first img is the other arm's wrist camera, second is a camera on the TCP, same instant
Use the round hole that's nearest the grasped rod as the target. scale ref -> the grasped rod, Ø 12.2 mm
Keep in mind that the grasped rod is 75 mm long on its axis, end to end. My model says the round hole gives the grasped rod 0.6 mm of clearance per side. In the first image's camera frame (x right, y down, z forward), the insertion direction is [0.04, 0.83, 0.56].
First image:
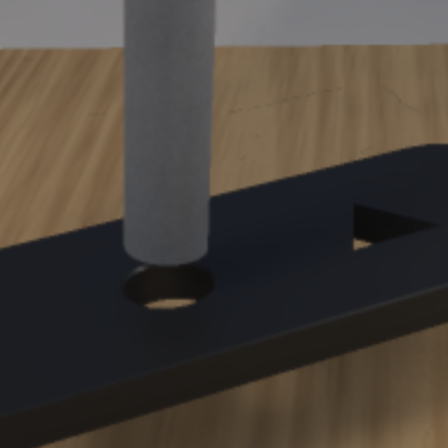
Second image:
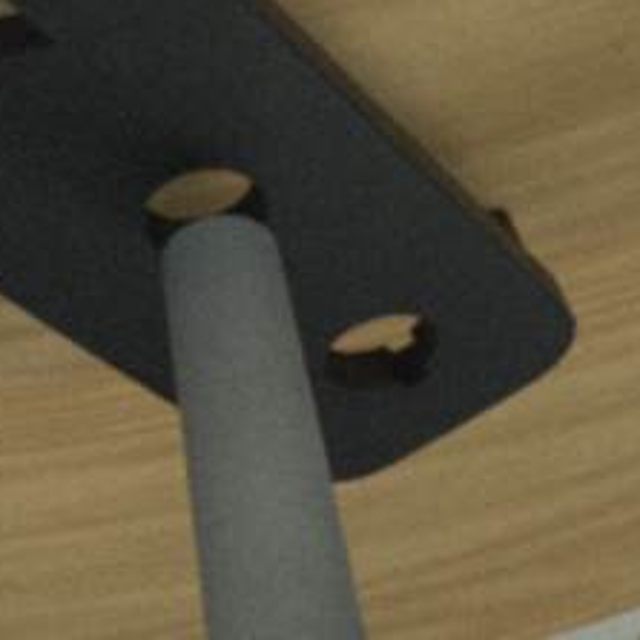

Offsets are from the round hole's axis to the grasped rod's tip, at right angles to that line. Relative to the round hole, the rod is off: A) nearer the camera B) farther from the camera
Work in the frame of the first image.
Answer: A

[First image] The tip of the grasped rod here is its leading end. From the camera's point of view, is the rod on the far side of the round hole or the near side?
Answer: The near side

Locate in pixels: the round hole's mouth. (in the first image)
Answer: (168, 283)

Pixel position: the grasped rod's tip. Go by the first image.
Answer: (166, 245)

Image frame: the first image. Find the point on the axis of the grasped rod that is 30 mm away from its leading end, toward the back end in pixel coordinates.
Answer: (169, 45)

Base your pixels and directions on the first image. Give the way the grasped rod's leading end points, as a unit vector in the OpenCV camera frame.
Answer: [-0.05, 0.84, 0.54]

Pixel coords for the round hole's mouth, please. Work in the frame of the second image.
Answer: (204, 218)

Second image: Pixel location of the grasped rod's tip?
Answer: (219, 259)

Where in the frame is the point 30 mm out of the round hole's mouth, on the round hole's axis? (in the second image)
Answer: (251, 441)

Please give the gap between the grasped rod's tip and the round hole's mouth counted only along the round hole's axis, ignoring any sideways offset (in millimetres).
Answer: 6.7 mm

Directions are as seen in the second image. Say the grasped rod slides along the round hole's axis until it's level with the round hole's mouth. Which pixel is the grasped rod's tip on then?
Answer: (209, 215)

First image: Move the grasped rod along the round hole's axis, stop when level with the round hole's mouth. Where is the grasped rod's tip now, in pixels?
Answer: (169, 285)

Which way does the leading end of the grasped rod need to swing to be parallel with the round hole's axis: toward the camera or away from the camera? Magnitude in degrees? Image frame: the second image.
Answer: Toward, 5 degrees
